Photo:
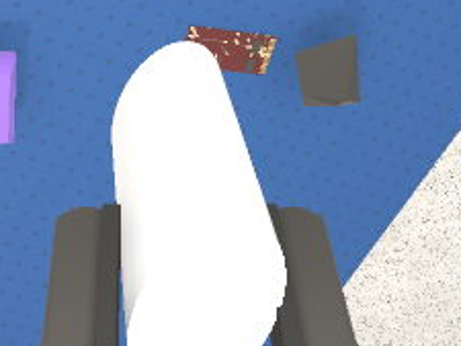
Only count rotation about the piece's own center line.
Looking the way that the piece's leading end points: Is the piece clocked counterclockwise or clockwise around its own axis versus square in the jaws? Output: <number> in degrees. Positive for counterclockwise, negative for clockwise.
-20
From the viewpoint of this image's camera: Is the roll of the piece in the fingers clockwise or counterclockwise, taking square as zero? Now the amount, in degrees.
Clockwise, 20°
